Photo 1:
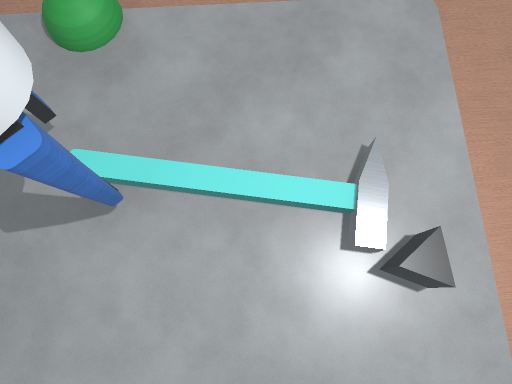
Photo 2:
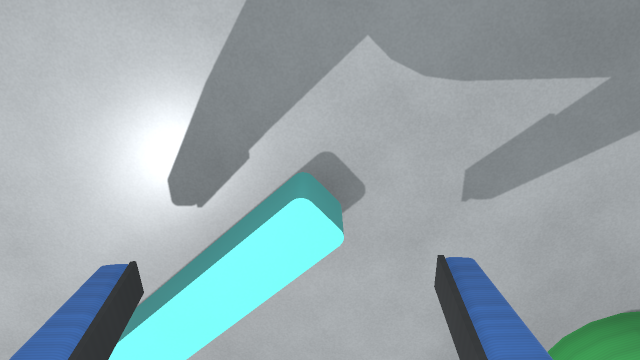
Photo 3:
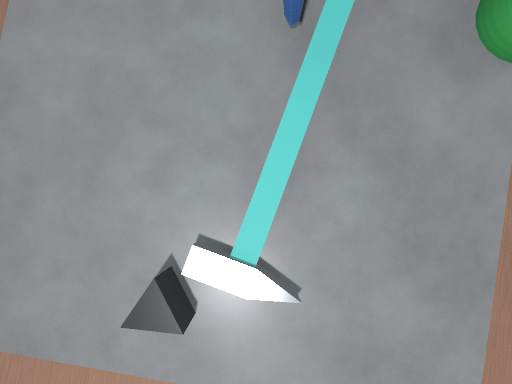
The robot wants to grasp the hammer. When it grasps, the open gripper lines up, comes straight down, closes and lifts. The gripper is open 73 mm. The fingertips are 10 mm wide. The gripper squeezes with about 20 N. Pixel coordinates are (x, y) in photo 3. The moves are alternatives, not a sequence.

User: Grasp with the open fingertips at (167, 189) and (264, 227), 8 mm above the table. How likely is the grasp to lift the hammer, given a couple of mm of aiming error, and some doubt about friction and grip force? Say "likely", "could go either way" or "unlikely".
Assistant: unlikely

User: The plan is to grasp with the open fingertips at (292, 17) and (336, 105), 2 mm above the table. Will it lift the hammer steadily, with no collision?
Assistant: No

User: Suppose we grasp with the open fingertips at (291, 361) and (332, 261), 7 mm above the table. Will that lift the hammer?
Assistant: No

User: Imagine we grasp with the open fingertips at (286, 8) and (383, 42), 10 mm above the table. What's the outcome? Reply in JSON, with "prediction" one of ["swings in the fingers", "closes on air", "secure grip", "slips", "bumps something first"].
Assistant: {"prediction": "swings in the fingers"}

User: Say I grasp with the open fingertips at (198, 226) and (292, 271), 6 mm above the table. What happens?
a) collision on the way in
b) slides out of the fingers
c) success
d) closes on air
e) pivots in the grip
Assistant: c

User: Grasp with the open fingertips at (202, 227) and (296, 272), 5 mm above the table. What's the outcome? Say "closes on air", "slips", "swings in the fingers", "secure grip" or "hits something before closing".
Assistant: secure grip

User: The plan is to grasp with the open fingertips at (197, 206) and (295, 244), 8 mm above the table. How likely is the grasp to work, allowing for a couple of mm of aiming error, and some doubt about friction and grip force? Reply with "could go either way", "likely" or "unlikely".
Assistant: likely
